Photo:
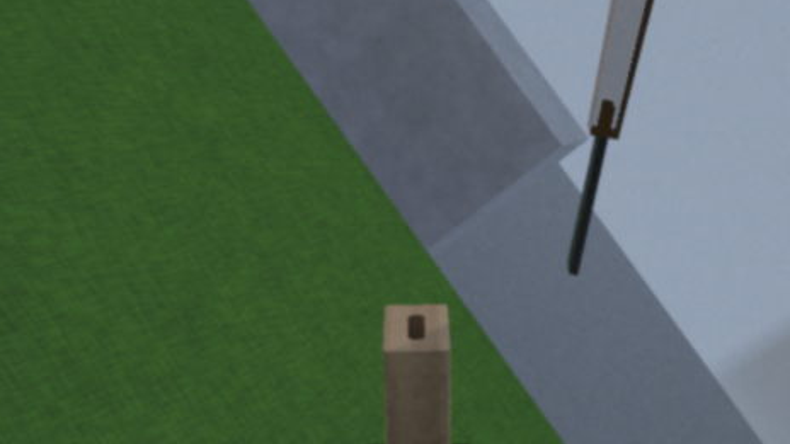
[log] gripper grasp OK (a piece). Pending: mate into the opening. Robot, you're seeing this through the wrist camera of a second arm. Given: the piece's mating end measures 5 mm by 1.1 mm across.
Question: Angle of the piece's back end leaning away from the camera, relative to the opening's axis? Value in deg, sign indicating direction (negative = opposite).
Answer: 4

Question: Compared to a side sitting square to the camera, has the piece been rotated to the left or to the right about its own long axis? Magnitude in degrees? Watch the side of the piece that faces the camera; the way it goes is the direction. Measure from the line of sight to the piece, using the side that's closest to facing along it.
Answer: right, 5 degrees

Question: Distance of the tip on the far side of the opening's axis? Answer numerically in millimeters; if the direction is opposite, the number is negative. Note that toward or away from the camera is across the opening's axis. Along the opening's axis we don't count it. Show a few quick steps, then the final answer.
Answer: Tip at x=572, y=268, opening at x=416, y=327
Gap along the axis ≈ 0.9 mm
Pushed straight in, it lands at x=572, y=275
Its miss has a component of 55.2 px further from the camera
Scale that way ≈ 3.95 px/mm
Offset = 55.2 / 3.95 = 14.0 mm
=> 14.0

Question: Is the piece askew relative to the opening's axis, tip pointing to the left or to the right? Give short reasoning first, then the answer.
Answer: Tip at x=572, y=268
20 mm back along its center line: x=611, y=90
If it were straight, that would be at x=582, y=91
The difference has a component of 30.2 px to the right
At about 9.73 px/mm, that's 30.2 / 9.73 = 3.1 mm
Its back end leans asin(3.1 / 20) = 9° that way, so its tip points to the left
=> left

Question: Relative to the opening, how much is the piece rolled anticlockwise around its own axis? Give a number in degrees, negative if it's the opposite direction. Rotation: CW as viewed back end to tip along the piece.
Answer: -7

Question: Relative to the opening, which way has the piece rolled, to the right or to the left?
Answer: left
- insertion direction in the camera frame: [0.03, 0.89, 0.45]
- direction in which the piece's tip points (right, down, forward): [-0.14, 0.91, 0.39]
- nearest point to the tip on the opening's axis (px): x=416, y=319
